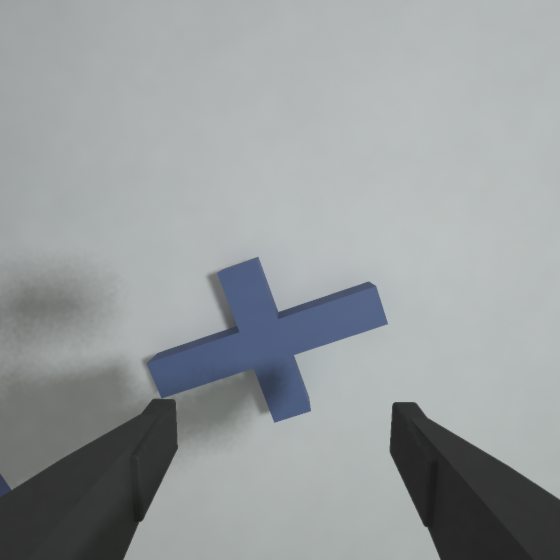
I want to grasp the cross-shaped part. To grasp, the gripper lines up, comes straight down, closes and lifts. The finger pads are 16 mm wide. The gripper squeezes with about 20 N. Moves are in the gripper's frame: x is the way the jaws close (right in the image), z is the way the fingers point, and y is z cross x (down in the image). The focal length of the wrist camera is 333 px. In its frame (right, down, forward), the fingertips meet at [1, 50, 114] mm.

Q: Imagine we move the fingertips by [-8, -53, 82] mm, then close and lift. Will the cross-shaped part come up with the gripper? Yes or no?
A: No

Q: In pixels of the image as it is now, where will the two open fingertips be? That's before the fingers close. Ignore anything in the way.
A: [205, 252] and [335, 252]

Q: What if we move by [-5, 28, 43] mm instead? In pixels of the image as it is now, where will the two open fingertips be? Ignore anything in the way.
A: [197, 425] and [348, 427]

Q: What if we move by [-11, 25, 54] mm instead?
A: [191, 408] and [333, 410]

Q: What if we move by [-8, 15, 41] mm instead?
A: [190, 402] and [344, 404]

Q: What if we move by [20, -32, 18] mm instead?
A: [242, 319] and [434, 321]

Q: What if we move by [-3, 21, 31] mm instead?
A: [193, 428] and [358, 430]

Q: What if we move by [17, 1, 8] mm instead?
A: [230, 415] and [429, 418]

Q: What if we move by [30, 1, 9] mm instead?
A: [265, 413] and [463, 416]

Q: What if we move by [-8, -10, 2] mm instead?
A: [154, 393] and [365, 396]
